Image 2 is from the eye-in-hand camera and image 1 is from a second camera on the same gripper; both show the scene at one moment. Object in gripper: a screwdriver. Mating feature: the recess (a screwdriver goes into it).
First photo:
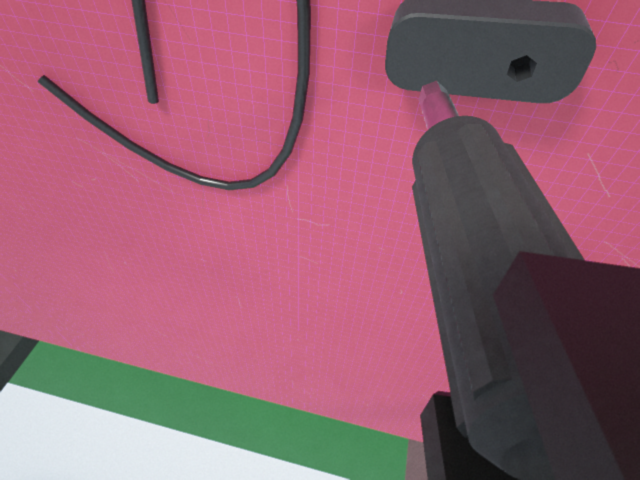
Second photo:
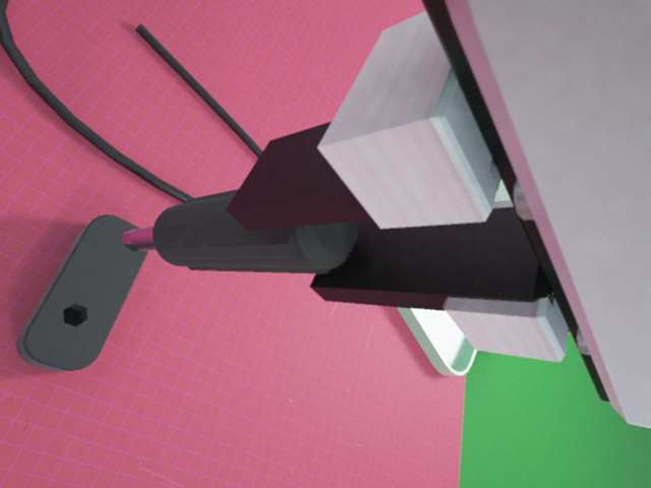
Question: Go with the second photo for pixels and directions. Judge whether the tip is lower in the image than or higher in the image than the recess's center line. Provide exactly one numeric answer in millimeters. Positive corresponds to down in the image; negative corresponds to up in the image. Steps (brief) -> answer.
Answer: Tip at (132, 240), recess at (75, 315)
Gap along the axis ≈ 26.6 mm
Pushed straight in, it lands at (112, 255)
Its miss has a component of 64.8 px up in the image
Scale that way ≈ 2.27 px/mm
Offset = 64.8 / 2.27 = 28.5 mm
=> -28.5
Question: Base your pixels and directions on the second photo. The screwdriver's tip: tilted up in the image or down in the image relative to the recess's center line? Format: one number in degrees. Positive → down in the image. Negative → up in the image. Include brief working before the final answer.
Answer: Tip at (132, 240)
50 mm back along its center line: (195, 234)
If it were straight, that would be at (184, 200)
The difference has a component of 28.4 px down in the image
At about 2.83 px/mm, that's 28.4 / 2.83 = 10.0 mm
Its back end leans asin(10.0 / 50) = 12° that way, so its tip points up in the image
=> -12
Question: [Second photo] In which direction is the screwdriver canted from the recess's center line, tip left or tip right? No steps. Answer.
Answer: Left
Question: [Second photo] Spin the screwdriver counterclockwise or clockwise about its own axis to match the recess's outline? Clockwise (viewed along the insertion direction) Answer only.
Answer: Counterclockwise
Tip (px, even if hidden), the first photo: (432, 94)
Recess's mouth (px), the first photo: (521, 68)
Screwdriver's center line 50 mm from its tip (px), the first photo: (462, 174)
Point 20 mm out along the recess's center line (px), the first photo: (526, 97)
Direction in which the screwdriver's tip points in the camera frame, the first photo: [0.07, -0.65, 0.76]
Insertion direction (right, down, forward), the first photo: [0.23, -0.74, 0.63]
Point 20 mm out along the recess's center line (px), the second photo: (88, 308)
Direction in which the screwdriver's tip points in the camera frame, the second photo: [-0.74, 0.03, 0.68]
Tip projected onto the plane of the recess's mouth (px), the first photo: (436, 57)
